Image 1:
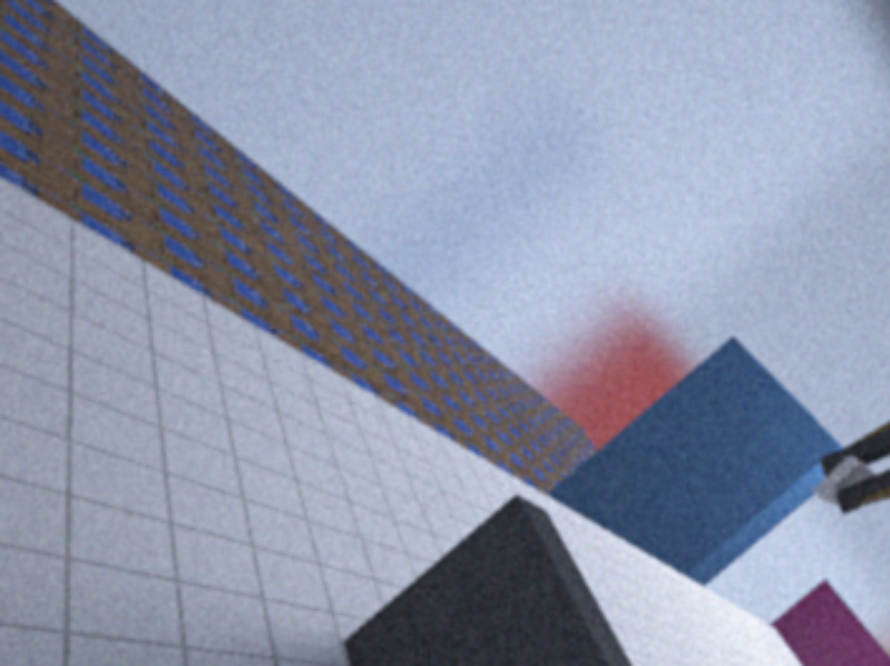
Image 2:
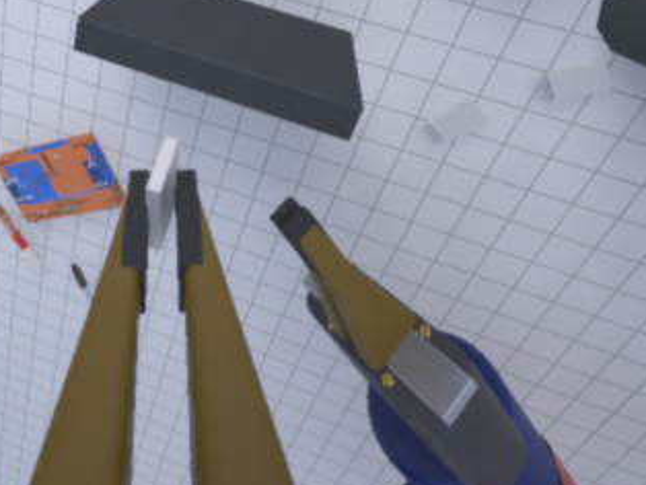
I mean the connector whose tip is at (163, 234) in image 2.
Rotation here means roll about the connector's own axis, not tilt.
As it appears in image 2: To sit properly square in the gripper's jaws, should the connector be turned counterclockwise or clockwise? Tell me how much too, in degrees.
16.9° counterclockwise

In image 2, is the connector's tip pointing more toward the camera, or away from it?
away

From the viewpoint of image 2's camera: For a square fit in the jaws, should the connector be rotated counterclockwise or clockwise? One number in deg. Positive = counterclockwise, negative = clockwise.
16.9

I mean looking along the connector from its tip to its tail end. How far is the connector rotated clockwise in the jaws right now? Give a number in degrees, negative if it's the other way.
-16.9
